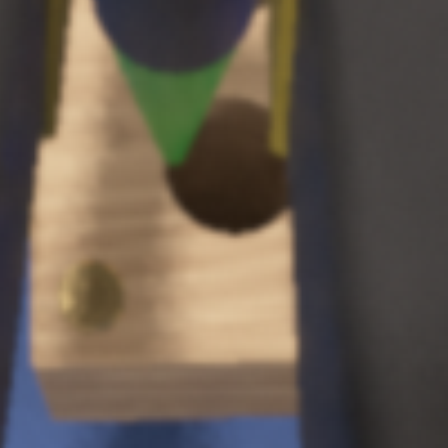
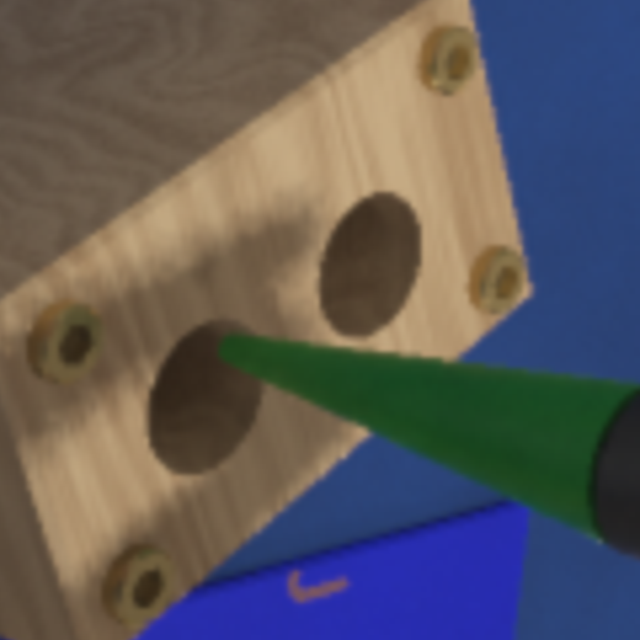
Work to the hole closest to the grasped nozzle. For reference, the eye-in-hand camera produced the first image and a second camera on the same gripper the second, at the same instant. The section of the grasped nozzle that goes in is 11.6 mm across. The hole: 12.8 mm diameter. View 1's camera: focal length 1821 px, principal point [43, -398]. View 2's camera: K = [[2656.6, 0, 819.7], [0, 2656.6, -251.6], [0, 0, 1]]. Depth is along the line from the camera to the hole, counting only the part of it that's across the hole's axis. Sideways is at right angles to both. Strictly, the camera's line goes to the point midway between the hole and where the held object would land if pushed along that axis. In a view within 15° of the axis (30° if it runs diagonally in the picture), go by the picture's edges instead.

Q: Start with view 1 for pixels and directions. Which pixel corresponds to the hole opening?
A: [232, 165]

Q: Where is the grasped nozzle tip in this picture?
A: [172, 151]

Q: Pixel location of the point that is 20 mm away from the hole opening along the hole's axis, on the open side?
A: [242, 108]

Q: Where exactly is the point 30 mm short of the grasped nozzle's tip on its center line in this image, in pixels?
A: [173, 43]

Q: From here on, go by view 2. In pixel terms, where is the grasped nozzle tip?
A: [229, 347]

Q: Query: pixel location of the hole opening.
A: [207, 396]

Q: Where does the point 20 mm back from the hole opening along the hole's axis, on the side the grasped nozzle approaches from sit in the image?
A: [388, 461]

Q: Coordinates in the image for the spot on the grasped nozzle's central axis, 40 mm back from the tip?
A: [633, 465]

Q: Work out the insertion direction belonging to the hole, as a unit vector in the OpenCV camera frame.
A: [-0.82, -0.11, 0.55]

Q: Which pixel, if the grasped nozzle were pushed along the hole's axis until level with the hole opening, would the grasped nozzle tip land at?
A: [196, 336]

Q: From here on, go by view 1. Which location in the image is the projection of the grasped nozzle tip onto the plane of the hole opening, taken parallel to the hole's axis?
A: [171, 160]

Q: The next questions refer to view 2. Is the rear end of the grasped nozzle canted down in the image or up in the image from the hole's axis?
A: Up

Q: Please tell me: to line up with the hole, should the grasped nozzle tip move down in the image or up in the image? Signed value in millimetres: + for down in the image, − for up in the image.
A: 4.2

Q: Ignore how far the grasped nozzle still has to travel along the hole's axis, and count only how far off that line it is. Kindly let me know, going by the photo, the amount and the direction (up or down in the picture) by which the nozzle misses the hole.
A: Up, 4.2 mm

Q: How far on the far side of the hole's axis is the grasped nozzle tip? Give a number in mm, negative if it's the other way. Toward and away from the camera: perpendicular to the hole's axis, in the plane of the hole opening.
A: -3.8

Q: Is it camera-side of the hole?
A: Yes.
